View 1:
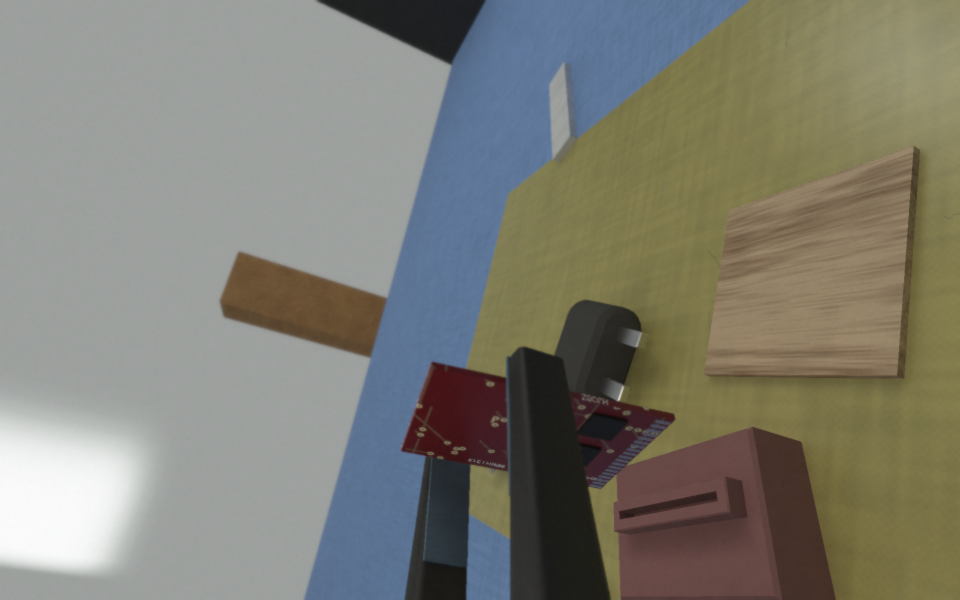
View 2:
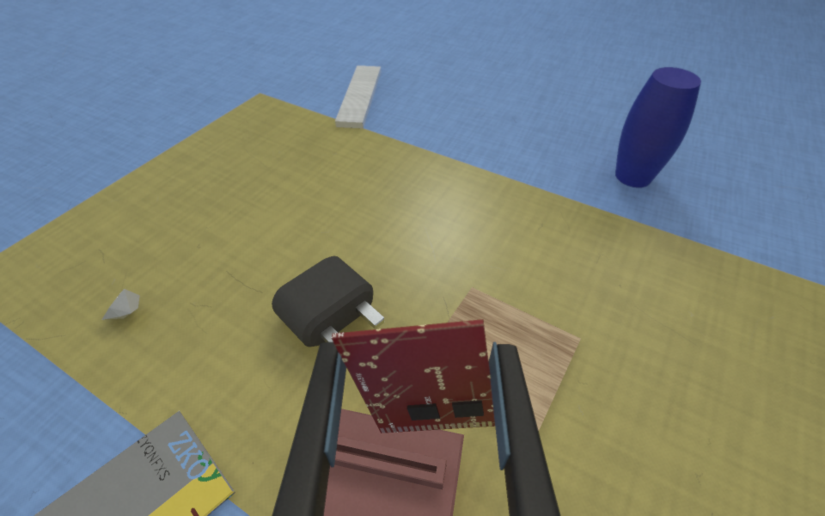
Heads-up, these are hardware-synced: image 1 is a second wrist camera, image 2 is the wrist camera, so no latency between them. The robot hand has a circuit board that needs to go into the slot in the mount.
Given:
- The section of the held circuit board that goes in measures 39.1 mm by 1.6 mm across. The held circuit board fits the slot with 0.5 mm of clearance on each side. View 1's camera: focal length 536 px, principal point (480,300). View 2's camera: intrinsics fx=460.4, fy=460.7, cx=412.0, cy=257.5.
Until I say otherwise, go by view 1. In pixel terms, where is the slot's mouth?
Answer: (663,506)

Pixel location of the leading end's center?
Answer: (634,455)

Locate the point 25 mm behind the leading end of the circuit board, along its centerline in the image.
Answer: (540,436)

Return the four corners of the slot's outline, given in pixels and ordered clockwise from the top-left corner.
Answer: (619,511), (716,490), (717,501), (619,519)

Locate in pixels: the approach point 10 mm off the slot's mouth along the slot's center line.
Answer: (634,500)

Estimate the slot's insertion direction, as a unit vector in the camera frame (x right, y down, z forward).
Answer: [0.90, 0.30, 0.31]

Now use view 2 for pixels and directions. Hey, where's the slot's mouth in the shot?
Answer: (383,458)

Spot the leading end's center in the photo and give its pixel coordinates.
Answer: (437,427)

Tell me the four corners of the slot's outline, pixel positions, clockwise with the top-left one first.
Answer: (334,443), (437,466), (435,473), (331,449)

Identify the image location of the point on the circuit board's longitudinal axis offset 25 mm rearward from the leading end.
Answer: (425,390)

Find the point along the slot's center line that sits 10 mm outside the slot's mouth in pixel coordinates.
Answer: (382,448)

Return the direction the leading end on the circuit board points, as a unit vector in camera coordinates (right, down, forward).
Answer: [0.18, 0.70, 0.69]

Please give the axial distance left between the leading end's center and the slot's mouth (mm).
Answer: 24.5

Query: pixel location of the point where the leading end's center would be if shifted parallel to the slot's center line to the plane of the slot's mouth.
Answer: (435,453)

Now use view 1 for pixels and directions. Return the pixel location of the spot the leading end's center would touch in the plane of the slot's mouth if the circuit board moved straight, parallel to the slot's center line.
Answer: (709,474)

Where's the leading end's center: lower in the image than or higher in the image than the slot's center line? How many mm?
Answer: 11.2 mm higher

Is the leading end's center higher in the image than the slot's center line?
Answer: yes

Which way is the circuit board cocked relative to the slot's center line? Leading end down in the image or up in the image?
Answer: up

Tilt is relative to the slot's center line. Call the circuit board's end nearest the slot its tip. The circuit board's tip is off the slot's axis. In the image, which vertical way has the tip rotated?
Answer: Up

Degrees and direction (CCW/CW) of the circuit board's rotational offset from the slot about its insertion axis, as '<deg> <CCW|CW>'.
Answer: 11 CCW

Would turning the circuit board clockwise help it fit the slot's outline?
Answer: Yes.

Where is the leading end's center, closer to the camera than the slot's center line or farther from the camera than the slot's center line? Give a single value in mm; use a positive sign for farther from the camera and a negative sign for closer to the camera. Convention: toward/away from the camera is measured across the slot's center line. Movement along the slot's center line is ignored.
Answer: -15.8

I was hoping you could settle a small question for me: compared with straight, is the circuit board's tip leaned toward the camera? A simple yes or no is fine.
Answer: Yes

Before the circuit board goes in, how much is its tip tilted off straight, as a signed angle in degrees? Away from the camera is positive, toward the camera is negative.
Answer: -10°

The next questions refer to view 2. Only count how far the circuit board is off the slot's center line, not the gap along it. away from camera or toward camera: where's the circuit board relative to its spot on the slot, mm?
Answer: away from camera, 1.0 mm

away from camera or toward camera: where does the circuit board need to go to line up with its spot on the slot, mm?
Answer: toward camera, 1.0 mm

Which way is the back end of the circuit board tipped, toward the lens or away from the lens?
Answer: Away from the lens

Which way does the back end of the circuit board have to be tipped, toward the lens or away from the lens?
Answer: Toward the lens
